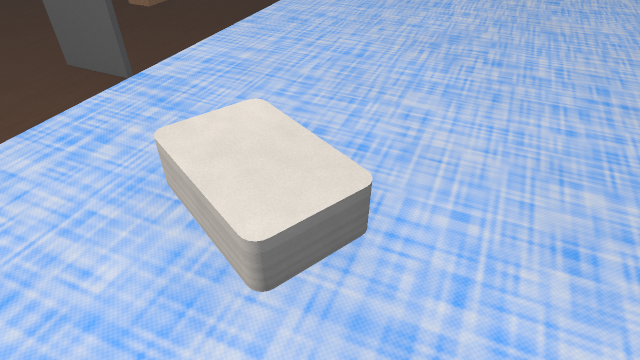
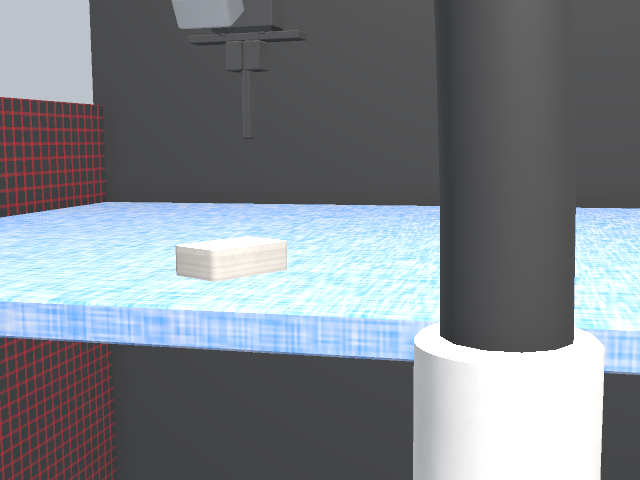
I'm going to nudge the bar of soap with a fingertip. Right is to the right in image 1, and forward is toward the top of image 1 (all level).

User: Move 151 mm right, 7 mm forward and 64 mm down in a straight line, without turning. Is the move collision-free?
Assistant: Yes
